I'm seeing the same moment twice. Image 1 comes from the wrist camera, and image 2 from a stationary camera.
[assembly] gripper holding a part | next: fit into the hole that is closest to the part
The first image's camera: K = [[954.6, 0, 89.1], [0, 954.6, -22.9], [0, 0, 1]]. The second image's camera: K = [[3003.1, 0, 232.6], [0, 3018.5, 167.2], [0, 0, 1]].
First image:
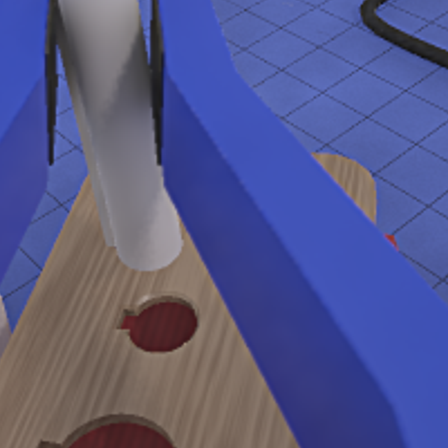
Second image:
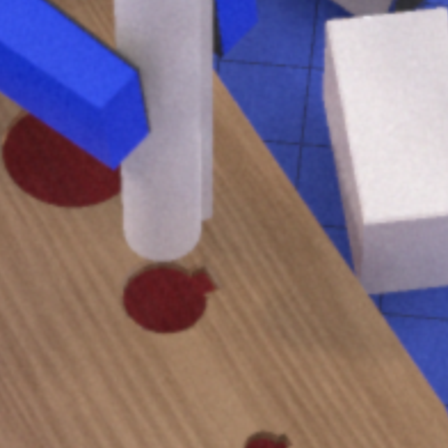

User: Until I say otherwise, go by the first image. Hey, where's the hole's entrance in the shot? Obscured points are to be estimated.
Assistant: (161, 321)
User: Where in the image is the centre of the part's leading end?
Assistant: (149, 245)
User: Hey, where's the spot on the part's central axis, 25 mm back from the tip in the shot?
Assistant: (129, 149)
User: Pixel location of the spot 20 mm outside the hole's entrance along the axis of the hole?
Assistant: (141, 250)
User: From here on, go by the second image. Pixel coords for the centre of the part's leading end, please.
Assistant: (162, 228)
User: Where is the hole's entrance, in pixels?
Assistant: (165, 295)
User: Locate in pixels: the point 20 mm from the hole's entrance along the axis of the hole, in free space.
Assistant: (171, 229)
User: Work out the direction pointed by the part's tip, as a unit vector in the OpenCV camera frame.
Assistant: [-0.01, 0.58, 0.82]
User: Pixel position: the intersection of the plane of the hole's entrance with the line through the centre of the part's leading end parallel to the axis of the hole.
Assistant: (155, 299)
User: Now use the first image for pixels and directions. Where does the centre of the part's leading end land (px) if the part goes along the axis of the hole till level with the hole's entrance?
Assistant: (170, 321)
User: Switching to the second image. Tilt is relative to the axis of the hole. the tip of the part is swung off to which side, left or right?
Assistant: right
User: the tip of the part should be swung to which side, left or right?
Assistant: left
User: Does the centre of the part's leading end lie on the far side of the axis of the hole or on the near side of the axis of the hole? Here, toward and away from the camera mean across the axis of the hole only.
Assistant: Near side
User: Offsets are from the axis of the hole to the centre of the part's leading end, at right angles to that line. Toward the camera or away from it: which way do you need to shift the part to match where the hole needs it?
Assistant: Away
